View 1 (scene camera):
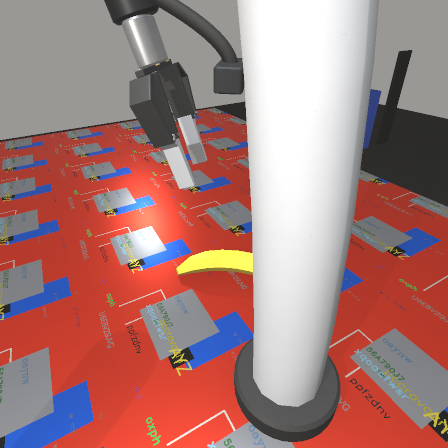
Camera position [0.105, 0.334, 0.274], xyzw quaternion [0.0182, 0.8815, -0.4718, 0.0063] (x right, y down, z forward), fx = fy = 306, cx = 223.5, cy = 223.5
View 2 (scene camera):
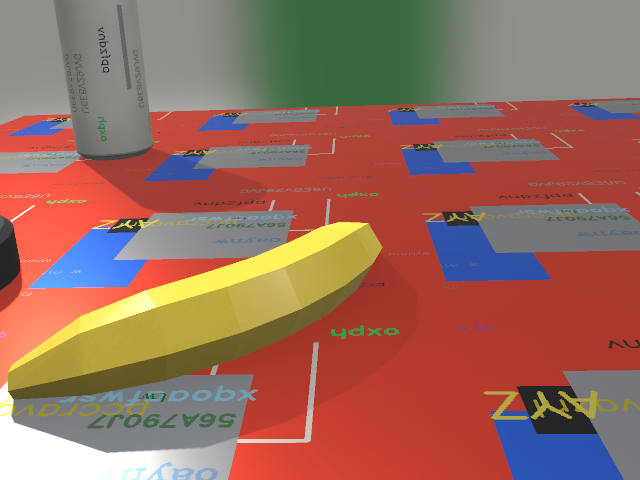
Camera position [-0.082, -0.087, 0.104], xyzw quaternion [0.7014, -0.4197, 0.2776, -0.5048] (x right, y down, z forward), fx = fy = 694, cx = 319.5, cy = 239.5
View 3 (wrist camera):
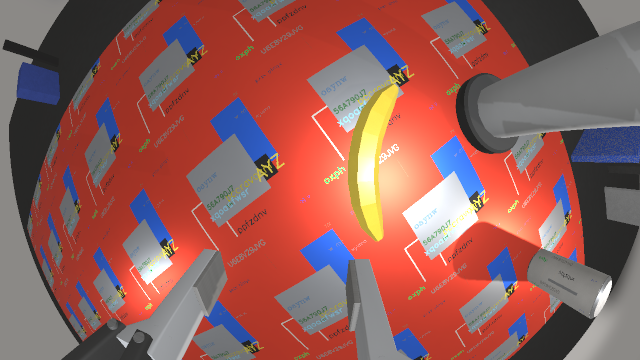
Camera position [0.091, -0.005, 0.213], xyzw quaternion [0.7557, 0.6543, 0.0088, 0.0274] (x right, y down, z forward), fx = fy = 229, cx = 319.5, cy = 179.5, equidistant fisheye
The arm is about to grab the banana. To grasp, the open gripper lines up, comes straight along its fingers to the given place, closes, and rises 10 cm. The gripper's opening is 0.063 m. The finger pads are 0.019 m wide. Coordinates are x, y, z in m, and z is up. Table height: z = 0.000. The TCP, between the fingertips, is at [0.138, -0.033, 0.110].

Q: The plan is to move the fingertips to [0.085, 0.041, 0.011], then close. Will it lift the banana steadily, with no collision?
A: Yes
